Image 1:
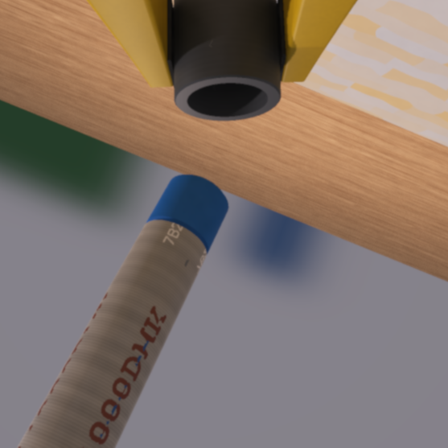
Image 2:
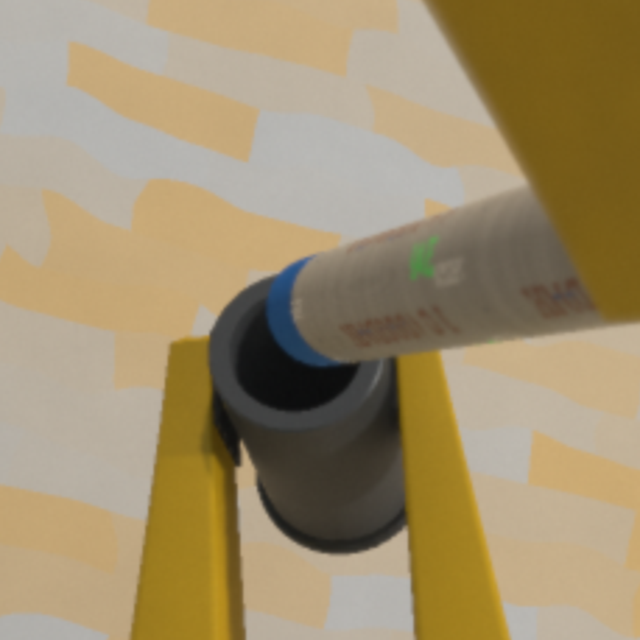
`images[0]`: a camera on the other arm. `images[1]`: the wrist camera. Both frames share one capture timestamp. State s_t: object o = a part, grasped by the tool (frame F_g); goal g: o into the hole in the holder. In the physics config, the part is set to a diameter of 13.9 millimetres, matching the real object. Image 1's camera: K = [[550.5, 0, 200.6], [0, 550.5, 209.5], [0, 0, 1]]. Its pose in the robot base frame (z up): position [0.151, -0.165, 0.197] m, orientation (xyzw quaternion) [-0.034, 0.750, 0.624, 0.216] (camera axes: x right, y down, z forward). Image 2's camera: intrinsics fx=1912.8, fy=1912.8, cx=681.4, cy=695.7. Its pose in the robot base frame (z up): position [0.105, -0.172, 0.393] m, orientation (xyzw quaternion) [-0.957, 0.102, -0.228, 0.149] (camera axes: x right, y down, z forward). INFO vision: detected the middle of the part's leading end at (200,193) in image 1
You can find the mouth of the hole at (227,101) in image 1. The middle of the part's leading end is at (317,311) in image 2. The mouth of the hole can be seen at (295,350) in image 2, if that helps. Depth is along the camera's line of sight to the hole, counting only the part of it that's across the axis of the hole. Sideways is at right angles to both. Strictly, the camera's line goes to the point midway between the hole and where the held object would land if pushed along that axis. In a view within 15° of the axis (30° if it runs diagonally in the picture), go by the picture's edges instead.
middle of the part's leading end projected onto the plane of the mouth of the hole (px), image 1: (198,90)
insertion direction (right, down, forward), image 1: [-0.01, -0.97, 0.23]
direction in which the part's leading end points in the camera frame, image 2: [-0.44, -0.12, 0.89]

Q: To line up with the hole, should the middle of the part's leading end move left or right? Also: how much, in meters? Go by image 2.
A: left, 0.005 m

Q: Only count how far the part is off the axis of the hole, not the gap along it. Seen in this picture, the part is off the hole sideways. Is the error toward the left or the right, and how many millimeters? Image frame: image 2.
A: Toward the right, 5 mm

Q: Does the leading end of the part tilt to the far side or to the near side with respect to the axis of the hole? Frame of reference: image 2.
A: far side

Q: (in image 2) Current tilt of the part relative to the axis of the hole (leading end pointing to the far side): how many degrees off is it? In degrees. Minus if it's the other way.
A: 28.7
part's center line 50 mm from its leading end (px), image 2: (443,282)
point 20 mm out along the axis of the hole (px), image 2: (271,285)
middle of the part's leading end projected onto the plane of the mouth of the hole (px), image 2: (343,388)
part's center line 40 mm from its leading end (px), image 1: (112,361)
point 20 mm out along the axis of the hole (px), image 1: (229,183)

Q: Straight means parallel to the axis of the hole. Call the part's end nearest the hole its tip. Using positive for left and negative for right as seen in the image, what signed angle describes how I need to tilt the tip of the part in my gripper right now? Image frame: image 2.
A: -15.3°

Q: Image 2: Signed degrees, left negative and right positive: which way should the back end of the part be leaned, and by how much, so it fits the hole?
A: -15.3°
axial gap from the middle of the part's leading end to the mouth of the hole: 0.024 m

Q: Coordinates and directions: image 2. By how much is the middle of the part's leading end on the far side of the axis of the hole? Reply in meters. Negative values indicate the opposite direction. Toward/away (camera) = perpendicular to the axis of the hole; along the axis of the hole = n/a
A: -0.008
